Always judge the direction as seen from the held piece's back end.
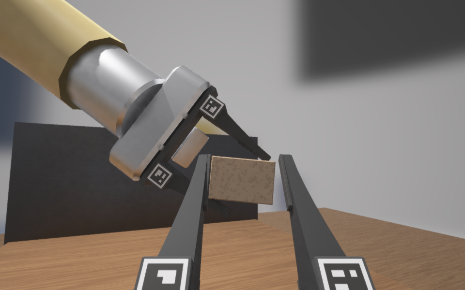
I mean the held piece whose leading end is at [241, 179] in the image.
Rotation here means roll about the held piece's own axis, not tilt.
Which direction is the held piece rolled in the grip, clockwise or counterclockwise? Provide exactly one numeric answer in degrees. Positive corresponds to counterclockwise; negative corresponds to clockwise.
-31
